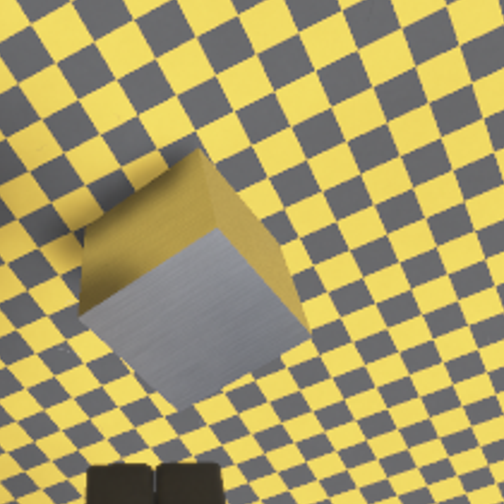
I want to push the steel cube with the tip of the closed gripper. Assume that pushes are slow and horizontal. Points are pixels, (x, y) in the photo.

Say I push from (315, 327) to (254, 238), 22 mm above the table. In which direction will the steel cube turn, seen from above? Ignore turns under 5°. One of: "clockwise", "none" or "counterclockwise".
counterclockwise
